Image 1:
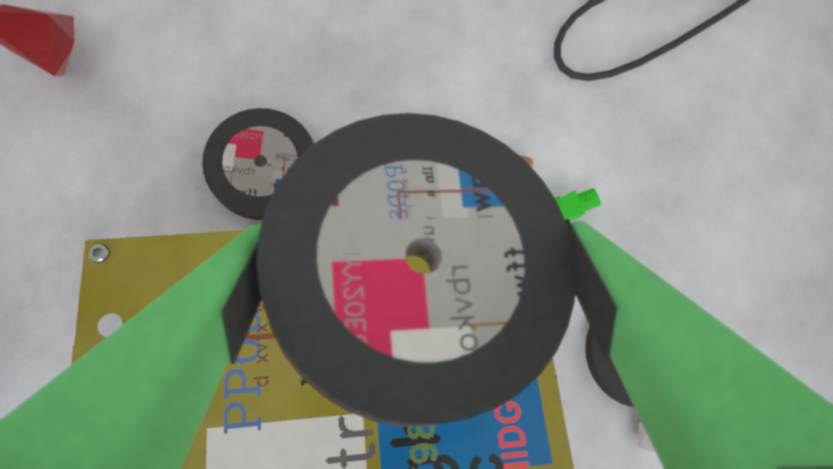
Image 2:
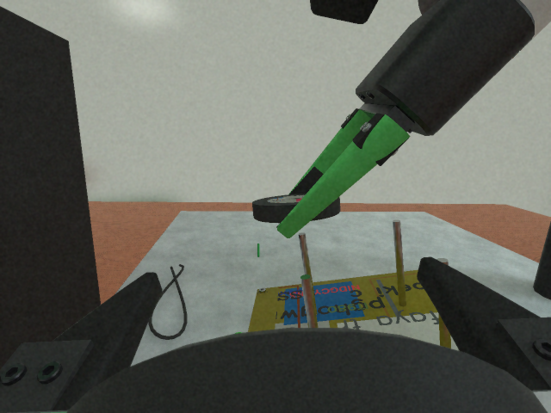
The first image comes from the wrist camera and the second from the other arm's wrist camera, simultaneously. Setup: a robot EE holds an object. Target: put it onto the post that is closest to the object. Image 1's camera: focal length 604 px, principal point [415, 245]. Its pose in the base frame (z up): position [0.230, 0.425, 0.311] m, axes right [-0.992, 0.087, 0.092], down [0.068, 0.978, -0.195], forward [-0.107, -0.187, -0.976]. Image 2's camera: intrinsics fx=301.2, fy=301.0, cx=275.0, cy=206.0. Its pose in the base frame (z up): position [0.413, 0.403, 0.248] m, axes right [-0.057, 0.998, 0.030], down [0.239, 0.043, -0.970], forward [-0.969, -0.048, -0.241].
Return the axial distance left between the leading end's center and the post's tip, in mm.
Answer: 14.8
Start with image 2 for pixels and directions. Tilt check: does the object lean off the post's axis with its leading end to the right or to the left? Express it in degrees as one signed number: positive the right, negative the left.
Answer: -4
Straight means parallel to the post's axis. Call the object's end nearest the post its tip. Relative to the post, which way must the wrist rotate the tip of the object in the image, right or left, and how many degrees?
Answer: Right, 4 degrees
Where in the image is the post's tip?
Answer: [301, 233]
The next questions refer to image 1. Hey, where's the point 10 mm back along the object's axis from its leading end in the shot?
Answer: [423, 256]
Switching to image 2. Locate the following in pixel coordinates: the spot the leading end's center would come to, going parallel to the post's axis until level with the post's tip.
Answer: [299, 234]
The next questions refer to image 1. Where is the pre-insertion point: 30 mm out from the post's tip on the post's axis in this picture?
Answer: [430, 249]
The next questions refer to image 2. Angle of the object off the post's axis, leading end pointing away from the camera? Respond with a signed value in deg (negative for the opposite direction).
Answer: -5
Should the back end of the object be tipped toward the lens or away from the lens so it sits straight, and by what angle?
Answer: Toward the lens, 5°
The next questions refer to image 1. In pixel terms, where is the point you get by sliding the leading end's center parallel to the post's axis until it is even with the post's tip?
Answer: [408, 295]
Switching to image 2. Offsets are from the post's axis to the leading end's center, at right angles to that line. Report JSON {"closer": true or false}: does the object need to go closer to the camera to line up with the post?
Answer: {"closer": false}
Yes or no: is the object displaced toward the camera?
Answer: Yes
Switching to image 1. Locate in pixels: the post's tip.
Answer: [417, 301]
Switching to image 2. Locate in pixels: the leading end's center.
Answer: [296, 214]
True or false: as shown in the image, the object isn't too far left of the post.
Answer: False
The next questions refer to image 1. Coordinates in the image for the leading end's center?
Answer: [413, 272]
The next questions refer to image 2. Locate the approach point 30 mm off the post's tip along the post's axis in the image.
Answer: [295, 191]
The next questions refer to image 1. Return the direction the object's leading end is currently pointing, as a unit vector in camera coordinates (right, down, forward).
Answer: [-0.18, 0.32, 0.93]
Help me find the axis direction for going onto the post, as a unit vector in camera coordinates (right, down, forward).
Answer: [-0.07, 0.38, 0.92]
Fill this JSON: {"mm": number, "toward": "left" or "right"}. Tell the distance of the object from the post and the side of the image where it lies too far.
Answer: {"mm": 2.0, "toward": "left"}
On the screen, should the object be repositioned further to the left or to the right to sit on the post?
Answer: It should be repositioned further to the right.
